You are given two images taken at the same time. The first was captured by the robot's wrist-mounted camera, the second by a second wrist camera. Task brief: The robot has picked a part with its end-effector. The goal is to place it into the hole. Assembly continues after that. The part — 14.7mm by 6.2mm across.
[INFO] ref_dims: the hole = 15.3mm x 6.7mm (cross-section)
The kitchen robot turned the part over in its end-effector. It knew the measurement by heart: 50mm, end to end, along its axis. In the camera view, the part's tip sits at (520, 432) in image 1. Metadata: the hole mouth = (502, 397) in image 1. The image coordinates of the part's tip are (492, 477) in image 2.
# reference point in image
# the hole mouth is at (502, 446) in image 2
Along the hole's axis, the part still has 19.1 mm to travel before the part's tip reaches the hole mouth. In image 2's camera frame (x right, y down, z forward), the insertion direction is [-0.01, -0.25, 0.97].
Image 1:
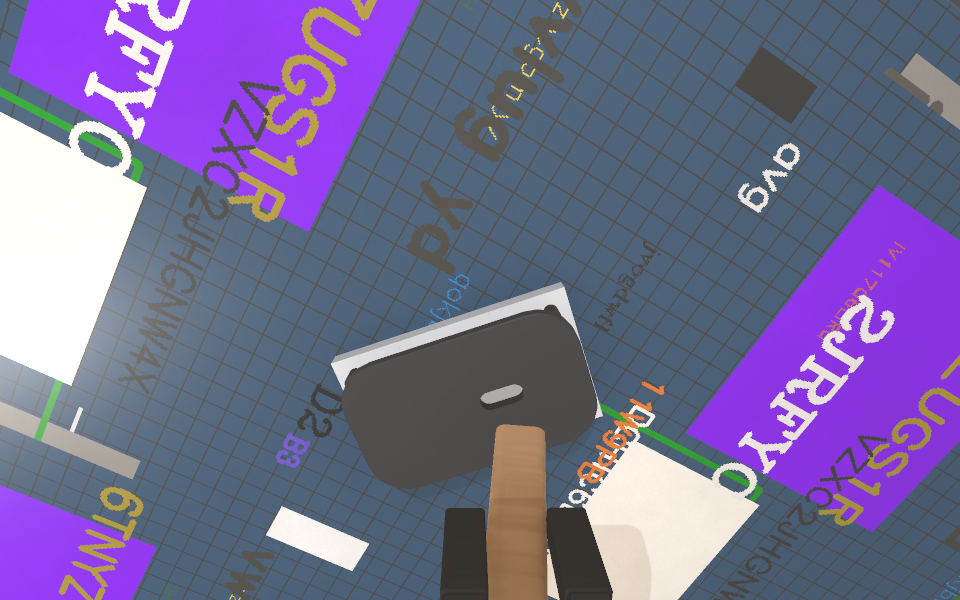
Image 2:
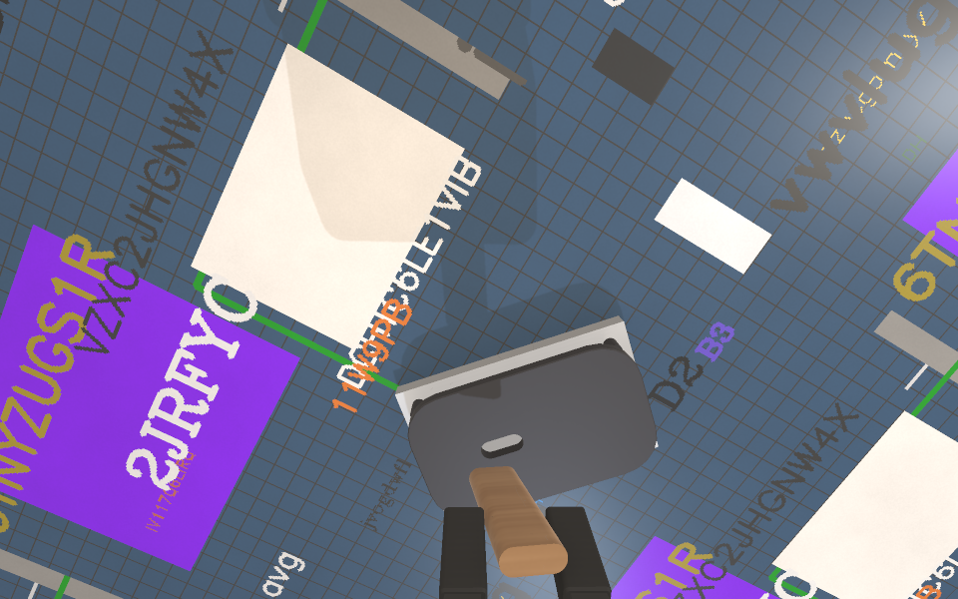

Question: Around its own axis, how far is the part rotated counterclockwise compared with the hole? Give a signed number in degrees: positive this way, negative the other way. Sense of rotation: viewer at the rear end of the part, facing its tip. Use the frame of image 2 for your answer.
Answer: -19
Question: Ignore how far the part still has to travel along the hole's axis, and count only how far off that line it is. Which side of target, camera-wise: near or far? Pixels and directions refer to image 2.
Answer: Near.
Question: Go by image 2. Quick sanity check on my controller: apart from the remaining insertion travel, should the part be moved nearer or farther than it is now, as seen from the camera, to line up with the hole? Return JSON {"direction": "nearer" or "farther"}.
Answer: {"direction": "farther"}
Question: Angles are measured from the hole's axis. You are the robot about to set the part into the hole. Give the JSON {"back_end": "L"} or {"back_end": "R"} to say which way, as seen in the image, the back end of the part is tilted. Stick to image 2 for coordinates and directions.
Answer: {"back_end": "R"}
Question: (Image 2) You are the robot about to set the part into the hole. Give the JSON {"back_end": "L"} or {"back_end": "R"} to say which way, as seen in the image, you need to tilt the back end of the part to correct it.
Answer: {"back_end": "L"}
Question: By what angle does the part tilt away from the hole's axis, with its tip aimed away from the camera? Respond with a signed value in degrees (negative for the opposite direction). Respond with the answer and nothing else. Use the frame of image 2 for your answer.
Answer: 16
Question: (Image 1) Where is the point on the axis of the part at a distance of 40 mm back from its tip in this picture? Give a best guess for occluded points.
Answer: (515, 567)
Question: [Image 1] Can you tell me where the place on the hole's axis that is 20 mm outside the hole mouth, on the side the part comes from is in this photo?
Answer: (506, 430)
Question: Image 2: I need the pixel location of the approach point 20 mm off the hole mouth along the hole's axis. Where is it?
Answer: (506, 482)
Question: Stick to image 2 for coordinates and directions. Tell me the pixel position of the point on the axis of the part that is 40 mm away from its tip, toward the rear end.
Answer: (522, 538)
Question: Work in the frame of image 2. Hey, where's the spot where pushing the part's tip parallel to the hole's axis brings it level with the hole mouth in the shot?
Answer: (490, 442)
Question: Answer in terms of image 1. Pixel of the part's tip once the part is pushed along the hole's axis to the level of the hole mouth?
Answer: (514, 401)
